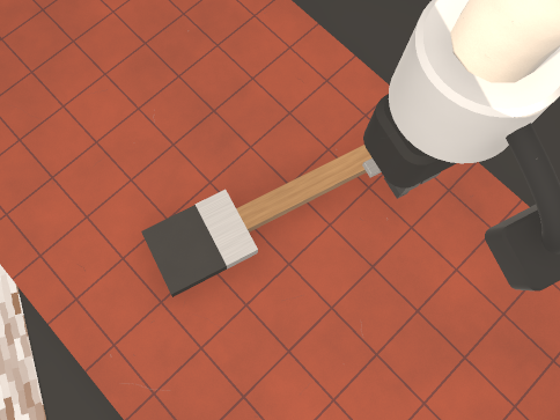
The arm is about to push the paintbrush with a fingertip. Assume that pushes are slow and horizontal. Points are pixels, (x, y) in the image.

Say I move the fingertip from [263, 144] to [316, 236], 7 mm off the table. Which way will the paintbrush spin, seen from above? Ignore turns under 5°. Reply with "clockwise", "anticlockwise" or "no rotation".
clockwise
